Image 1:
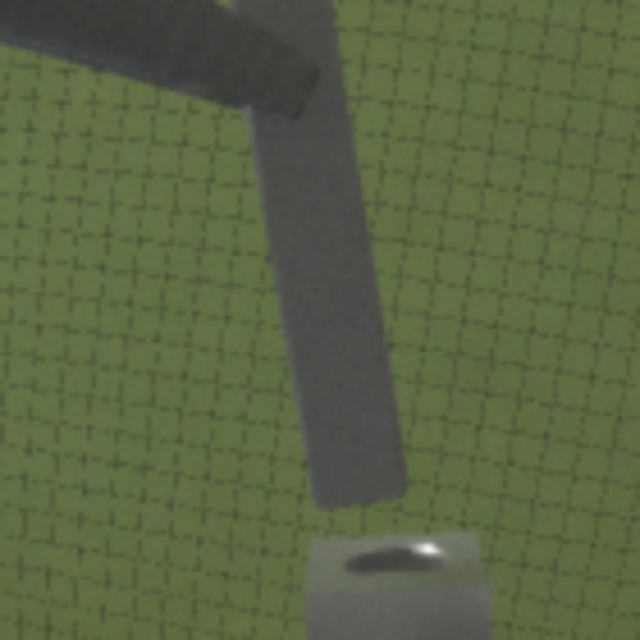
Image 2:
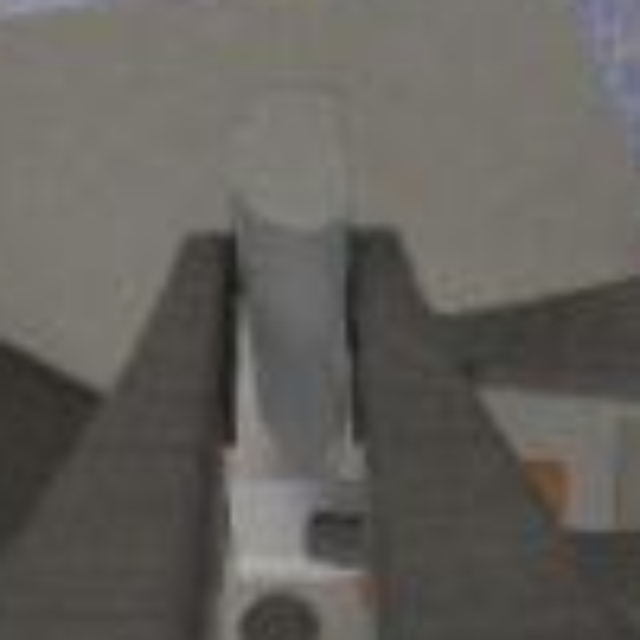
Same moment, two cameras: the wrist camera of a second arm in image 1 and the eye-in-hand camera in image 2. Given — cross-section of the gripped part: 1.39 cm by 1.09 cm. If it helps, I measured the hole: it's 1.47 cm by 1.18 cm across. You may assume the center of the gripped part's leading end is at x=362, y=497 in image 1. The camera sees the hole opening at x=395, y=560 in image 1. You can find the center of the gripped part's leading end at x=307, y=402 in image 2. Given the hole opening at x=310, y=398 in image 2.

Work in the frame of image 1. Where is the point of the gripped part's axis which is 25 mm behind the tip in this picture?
x=332, y=323
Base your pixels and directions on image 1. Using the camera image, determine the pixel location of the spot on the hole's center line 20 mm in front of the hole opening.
x=390, y=423
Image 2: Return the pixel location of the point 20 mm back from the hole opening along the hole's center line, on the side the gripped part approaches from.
x=307, y=343
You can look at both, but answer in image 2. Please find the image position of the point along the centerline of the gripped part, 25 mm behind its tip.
x=306, y=352
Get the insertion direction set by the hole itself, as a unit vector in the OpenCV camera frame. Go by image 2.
[0.02, 0.55, 0.83]
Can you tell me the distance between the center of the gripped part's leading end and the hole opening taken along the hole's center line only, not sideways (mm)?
9.5
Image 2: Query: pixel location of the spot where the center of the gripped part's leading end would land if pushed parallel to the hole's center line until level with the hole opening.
x=309, y=426
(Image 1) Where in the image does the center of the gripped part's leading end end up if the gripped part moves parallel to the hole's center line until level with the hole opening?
x=364, y=561
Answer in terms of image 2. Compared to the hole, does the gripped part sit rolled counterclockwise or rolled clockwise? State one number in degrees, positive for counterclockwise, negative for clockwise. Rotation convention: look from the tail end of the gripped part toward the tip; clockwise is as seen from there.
0
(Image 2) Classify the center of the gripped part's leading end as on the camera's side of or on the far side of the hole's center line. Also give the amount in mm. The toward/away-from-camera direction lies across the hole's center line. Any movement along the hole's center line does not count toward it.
4.4 mm to the camera's side
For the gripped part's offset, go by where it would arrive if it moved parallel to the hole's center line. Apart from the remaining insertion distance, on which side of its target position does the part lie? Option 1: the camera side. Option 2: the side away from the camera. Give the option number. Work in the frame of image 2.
1
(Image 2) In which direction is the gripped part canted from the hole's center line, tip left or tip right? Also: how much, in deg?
1° left
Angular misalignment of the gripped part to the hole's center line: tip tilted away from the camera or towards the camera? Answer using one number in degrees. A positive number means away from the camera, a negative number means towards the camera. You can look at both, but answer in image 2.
7
